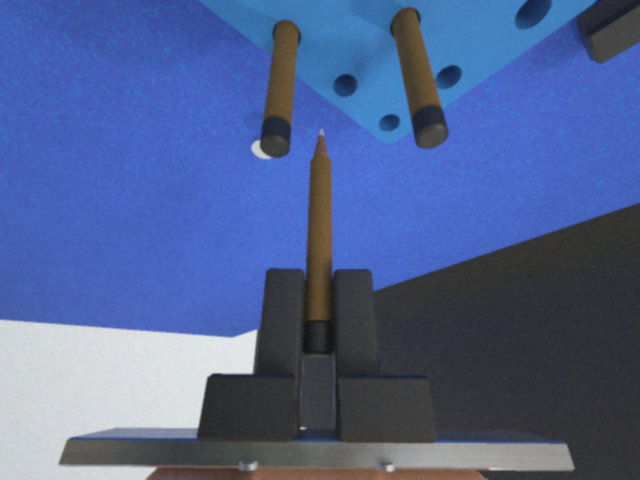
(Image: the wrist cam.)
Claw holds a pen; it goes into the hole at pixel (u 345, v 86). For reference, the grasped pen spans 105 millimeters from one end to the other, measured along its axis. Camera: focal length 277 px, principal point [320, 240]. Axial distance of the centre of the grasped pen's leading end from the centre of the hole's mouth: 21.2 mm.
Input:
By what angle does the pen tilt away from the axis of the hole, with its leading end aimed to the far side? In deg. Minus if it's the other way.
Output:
2
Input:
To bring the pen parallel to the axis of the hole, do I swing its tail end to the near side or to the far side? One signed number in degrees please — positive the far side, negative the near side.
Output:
2
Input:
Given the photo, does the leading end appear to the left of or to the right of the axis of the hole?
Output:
left
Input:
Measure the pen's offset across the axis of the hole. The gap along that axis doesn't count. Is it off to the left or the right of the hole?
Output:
left
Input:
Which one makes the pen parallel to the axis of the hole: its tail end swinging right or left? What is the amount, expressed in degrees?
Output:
0°
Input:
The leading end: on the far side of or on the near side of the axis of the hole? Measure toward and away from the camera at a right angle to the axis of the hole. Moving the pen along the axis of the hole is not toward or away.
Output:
far side
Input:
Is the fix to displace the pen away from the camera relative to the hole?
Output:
No
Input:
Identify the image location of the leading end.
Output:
[321, 129]
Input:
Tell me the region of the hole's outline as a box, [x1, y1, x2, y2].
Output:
[333, 74, 357, 97]
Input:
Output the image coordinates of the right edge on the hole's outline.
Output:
[357, 85]
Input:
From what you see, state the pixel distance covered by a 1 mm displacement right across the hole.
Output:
2.0
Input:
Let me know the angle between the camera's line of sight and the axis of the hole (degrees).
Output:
35
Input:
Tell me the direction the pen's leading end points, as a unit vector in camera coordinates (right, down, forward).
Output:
[0.01, -0.88, 0.47]
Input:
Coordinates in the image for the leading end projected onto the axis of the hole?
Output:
[346, 115]
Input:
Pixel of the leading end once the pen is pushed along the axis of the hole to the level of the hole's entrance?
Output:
[321, 100]
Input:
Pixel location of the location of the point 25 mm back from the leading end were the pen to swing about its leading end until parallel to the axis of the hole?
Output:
[321, 168]
